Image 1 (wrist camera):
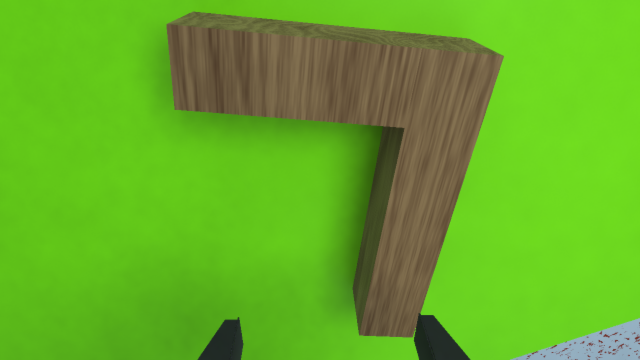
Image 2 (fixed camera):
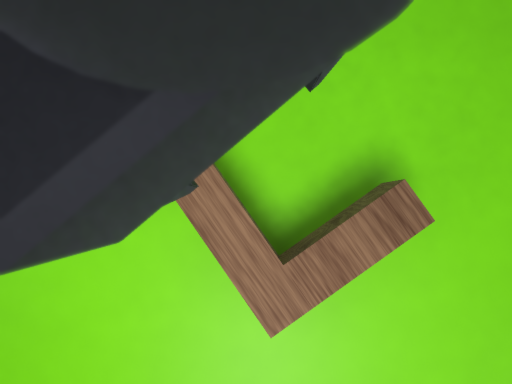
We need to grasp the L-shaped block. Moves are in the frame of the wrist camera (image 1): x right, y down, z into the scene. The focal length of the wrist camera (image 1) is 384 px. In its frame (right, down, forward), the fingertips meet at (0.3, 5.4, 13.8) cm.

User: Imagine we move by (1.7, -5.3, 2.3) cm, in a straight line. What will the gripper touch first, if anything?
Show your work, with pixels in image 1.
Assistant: Path of the gripper's tip: (329, 328) to (368, 180)
Height above the table: 6.6 cm to 2.0 cm
After 4.6 cm, a finger hits the L-shaped block at (441, 196).
Answer: The L-shaped block

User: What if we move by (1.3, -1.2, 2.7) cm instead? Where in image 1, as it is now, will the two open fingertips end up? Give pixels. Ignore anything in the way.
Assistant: (283, 278) and (429, 275)

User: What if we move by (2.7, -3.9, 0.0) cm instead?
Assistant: (316, 222) and (490, 219)
